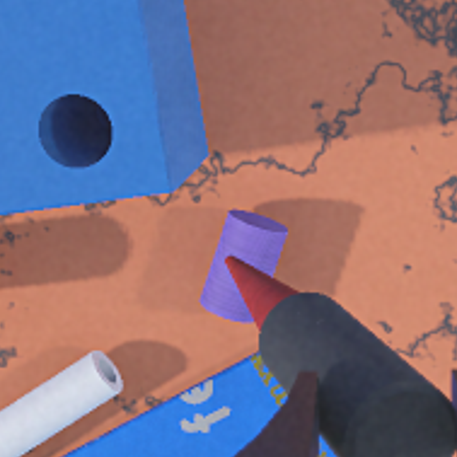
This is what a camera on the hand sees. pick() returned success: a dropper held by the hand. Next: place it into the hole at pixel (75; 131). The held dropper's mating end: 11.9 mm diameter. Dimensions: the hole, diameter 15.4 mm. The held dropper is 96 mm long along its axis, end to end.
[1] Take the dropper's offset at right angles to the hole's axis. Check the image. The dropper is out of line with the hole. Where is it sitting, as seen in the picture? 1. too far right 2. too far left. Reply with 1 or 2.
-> 1
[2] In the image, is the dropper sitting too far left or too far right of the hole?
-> Right
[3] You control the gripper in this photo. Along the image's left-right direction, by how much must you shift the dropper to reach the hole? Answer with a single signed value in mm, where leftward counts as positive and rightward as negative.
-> +32.1 mm
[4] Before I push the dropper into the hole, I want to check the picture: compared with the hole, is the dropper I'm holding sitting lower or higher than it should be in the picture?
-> lower
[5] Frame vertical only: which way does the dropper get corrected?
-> Toward the top
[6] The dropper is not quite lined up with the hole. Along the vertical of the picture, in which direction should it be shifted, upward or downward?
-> Upward
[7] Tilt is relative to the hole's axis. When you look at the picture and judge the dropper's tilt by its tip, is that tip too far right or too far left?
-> The tip is too far left.
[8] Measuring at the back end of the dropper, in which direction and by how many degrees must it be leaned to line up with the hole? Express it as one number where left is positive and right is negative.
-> +19°
